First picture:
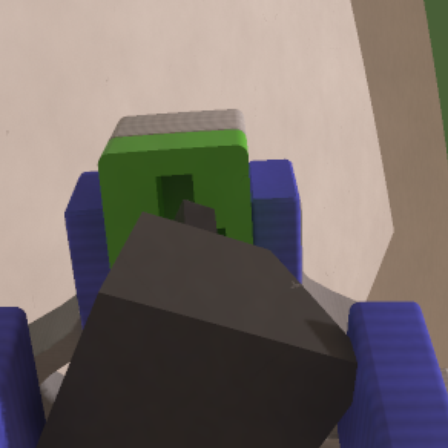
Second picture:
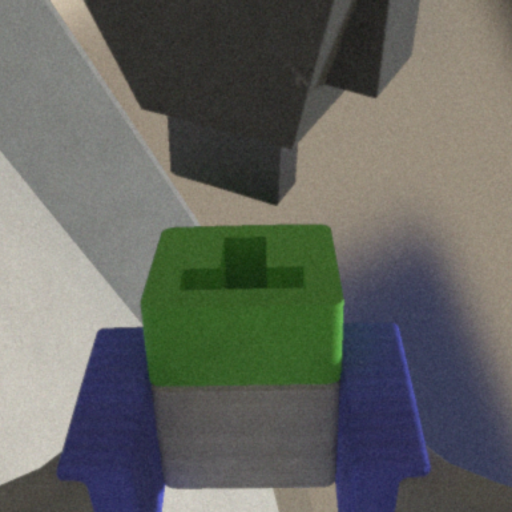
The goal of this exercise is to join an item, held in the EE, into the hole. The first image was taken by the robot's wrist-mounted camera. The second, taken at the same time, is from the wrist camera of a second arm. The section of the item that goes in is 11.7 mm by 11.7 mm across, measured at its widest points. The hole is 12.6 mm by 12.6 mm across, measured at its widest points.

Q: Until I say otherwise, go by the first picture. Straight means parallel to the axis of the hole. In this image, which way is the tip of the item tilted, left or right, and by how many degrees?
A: Left, 6 degrees

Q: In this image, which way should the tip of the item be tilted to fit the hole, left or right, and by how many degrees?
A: Right, 6 degrees

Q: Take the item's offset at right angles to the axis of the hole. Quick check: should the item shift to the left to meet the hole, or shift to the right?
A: It should shift to the left.

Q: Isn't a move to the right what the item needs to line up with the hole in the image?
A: No

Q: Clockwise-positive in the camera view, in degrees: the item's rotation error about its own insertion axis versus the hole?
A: 26°

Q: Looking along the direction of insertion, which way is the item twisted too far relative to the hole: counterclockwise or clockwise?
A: clockwise

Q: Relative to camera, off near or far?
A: Near

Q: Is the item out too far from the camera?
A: No

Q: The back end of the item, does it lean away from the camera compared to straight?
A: Yes

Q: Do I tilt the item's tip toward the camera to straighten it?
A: No.
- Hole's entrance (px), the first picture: [177, 220]
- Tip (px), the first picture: [181, 239]
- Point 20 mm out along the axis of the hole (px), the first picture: [169, 278]
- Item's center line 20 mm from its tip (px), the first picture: [186, 352]
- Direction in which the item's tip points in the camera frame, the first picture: [-0.03, -0.71, 0.70]
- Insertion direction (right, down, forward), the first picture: [0.04, -0.50, 0.87]
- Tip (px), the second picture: [250, 161]
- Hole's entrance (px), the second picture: [243, 261]
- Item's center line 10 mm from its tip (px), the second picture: [252, 74]
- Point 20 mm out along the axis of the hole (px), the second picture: [236, 75]
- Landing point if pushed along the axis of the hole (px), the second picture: [253, 256]
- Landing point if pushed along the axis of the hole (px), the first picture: [184, 211]

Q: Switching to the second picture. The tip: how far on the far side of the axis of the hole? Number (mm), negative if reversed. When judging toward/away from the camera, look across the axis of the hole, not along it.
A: 1

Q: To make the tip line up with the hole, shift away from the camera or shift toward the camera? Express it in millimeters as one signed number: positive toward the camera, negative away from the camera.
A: 1
